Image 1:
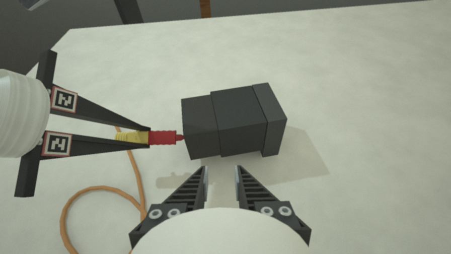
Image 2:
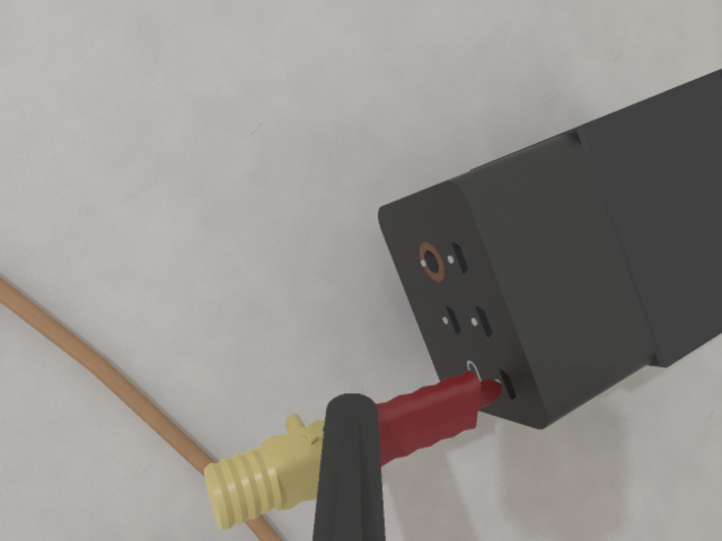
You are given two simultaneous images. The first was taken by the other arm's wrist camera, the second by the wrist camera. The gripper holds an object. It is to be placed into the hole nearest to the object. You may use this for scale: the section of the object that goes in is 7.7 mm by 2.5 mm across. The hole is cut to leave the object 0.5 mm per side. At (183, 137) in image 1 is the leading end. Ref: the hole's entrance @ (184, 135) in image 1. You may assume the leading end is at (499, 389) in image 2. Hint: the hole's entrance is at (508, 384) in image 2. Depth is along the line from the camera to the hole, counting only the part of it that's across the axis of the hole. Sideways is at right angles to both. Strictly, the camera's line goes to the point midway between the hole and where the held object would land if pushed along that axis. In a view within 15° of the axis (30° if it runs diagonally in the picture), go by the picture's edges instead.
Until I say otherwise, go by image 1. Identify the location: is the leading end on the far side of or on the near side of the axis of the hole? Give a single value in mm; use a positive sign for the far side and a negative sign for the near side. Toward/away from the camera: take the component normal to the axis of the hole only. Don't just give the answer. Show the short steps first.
Image 1: leading end at (183, 137), hole at (184, 135)
Image 2: leading end at (499, 389), hole at (508, 384)
Let g be the gap along the axis, d the offset away from image 1's camera, and s the offset downward in image 1
s ≈ 2.0 mm
In image 1 it looks 1.4 mm out along the axis: 0.99 g - 0.11 d = 1.4
In image 2 it looks -0.2 mm across the axis (down is positive): -0.89 d + 0.45 s = -0.2
Solving: g = 1.6 mm, d = 1.2 mm
Answer: 1.2

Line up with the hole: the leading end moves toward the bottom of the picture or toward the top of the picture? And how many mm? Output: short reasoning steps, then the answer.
Leading end at (183, 137), hole at (184, 135)
Gap along the axis ≈ 1.6 mm
Pushed straight in, it lands at (185, 137)
Its miss has a component of 1.7 px toward the bottom of the picture
Scale that way ≈ 0.88 px/mm
Offset = 1.7 / 0.88 = 1.9 mm
Answer: 1.9 mm up

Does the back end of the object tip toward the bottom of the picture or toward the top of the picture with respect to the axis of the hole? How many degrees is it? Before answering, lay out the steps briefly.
Leading end at (183, 137)
50 mm back along its center line: (139, 138)
If it were straight, that would be at (139, 144)
The difference has a component of 6.7 px toward the top of the picture
At about 0.89 px/mm, that's 6.7 / 0.89 = 7.5 mm
Its back end leans asin(7.5 / 50) = 9° that way, so its leading end points toward the bottom of the picture
Answer: 9° up

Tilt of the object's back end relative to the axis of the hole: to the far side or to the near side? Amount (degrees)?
4° to the far side

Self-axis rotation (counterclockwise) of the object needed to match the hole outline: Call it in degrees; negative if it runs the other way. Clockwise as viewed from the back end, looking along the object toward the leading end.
30
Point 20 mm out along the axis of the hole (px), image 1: (167, 138)
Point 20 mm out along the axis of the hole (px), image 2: (445, 421)
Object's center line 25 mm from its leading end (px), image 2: (417, 420)
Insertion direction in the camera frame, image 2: [0.86, -0.37, 0.35]
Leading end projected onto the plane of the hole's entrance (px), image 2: (504, 386)
